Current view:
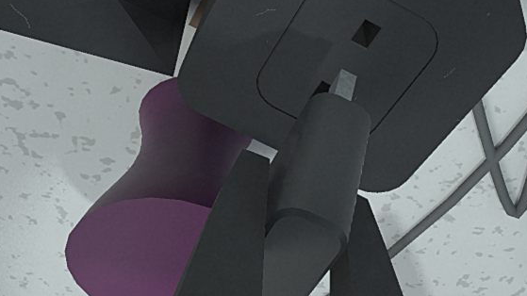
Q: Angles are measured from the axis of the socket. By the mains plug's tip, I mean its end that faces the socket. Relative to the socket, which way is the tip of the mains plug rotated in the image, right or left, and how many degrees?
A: Right, 5 degrees

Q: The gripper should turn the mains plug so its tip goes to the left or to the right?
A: So the tip goes to the left.

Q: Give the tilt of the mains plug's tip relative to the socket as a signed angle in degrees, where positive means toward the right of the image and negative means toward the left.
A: +5°

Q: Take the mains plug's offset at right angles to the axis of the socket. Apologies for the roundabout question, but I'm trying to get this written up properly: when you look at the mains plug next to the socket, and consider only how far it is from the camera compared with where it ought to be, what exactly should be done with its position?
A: Move it closer to the camera

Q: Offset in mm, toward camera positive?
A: -1.9 mm

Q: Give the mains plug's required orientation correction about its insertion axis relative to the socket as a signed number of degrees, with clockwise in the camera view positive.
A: 4°

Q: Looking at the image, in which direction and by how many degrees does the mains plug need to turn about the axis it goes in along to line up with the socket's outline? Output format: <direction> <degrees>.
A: clockwise 4

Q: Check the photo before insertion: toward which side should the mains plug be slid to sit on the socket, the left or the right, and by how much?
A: The right, 3.5 mm

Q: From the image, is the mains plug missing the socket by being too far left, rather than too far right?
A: Yes

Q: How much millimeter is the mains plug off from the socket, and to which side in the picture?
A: 3.5 mm to the left
